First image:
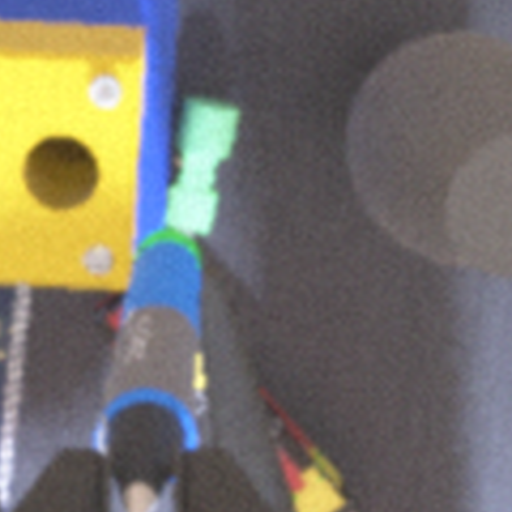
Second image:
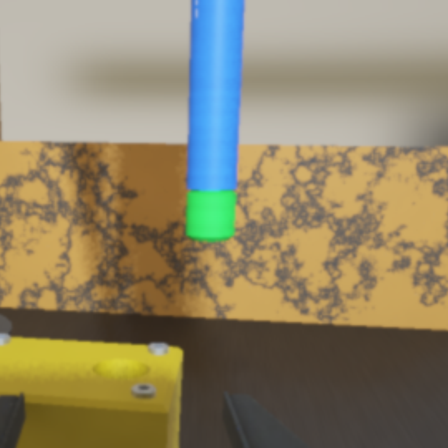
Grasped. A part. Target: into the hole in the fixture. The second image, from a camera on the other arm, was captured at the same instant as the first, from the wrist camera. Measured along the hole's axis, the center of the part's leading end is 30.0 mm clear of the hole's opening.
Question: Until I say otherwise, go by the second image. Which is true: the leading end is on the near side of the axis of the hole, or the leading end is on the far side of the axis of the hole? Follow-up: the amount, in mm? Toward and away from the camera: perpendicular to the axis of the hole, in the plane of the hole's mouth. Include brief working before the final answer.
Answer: The second image: leading end at (209, 239), hole at (121, 368)
The first image: leading end at (167, 258), hole at (60, 172)
Let g be the gap along the axis, d the offset away from the second image's camera, and s the offset to the right in the second image
s ≈ 17.4 mm
In the second image it looks 25.5 mm out along the axis: 0.94 g + 0.34 d - 0.02 s = 25.5
In the first image it looks 6.2 mm out along the axis: 0.21 g - 0.9 d - 0.38 s = 6.2
Solving: g = 30.1 mm, d = -7.2 mm
Answer: 7.2 mm to the near side
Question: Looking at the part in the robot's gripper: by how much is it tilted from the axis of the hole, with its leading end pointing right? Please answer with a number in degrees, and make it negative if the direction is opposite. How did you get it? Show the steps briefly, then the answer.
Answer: Leading end at (209, 239)
30 mm back along its center line: (215, 72)
If it were straight, that would be at (219, 72)
The difference has a component of 3.8 px left
At about 5.56 px/mm, that's 3.8 / 5.56 = 0.7 mm
Its back end leans asin(0.7 / 30) = 1° that way, so its leading end points right
Answer: 1
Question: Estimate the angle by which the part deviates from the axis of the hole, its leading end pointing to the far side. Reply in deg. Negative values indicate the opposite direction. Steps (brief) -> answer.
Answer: If it were straight, the part would be seen about 82° from end-on
It's seen about 84° from end-on
Its back end leans 84 - 82 = 2° to the far side, so its leading end points to the near side
Answer: -2
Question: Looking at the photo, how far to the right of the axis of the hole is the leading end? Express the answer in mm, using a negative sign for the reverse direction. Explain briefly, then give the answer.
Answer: Leading end at (209, 239), hole at (121, 368)
Gap along the axis ≈ 30.0 mm
Pushed straight in, it lands at (201, 383)
Its miss has a component of 80.7 px right
Scale that way ≈ 4.63 px/mm
Offset = 80.7 / 4.63 = 17.4 mm
Answer: 17.4
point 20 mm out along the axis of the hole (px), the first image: (51, 199)
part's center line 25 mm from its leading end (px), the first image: (162, 301)
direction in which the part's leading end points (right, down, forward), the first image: [0.05, -0.31, 0.95]
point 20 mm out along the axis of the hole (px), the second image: (122, 280)
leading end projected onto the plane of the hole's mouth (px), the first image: (168, 211)
